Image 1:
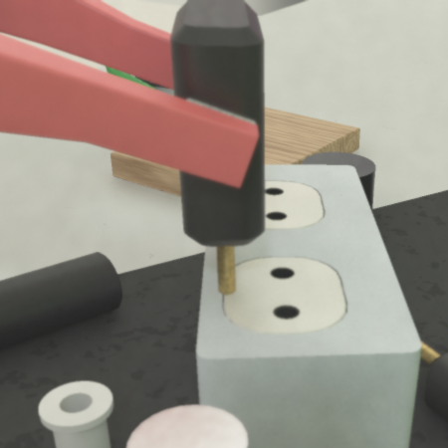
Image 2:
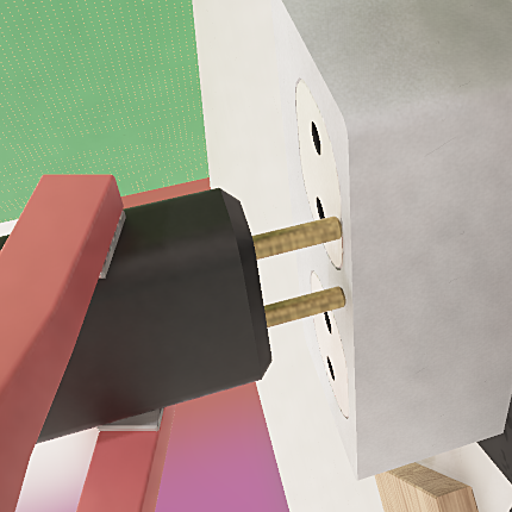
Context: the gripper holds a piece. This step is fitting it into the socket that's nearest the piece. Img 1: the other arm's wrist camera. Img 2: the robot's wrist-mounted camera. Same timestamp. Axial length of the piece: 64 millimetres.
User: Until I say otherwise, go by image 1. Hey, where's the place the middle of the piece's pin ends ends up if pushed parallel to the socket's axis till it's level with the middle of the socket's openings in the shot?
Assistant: (226, 273)
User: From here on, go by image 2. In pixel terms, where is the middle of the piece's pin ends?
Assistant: (341, 262)
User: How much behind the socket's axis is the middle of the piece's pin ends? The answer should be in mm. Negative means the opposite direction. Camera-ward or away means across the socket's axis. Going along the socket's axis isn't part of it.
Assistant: -3.1
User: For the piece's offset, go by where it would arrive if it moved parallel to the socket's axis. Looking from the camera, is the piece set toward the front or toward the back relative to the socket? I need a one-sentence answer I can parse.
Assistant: It is set toward the front.
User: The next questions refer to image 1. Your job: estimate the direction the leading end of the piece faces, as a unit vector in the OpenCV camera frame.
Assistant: [-0.05, 0.86, 0.50]
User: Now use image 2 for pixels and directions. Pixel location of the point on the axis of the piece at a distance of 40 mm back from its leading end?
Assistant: (128, 317)
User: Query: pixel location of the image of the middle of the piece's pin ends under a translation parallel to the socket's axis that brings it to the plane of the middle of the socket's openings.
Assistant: (342, 262)
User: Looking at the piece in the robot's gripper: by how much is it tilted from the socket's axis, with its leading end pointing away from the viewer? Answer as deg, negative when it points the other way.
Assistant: 0
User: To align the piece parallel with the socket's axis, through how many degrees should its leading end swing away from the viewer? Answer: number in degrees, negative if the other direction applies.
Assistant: 0
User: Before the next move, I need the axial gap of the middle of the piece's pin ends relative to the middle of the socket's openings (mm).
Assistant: 0.1 mm
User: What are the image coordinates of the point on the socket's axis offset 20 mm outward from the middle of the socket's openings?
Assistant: (216, 200)
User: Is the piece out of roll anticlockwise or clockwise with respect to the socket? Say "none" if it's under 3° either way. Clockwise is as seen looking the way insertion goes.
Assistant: none
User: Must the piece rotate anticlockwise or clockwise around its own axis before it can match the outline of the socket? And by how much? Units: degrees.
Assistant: Clockwise, 2°
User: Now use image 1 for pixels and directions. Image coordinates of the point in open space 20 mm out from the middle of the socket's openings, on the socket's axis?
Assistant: (285, 218)
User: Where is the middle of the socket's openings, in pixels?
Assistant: (284, 291)
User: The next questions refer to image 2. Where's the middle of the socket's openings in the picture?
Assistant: (318, 176)
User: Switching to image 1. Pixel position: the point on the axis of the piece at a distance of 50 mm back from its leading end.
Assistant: (219, 77)
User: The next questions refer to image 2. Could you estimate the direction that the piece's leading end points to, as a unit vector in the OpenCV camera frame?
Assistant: [0.94, -0.23, 0.24]
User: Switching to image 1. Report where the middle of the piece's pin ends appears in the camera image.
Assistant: (226, 272)
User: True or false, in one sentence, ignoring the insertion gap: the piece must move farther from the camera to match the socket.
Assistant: False, it must not move farther from the camera.
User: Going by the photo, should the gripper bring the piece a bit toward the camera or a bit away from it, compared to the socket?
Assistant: A bit toward the camera, 9.7 mm.
